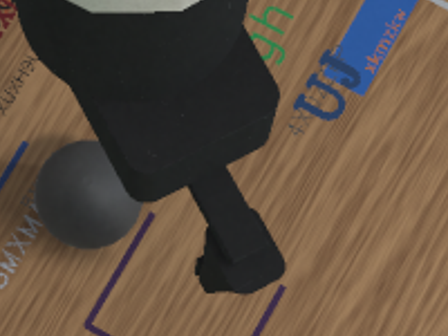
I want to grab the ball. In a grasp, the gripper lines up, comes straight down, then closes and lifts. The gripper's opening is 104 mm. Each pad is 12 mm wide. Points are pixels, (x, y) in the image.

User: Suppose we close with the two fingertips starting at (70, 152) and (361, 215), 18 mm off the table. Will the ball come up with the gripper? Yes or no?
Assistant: No
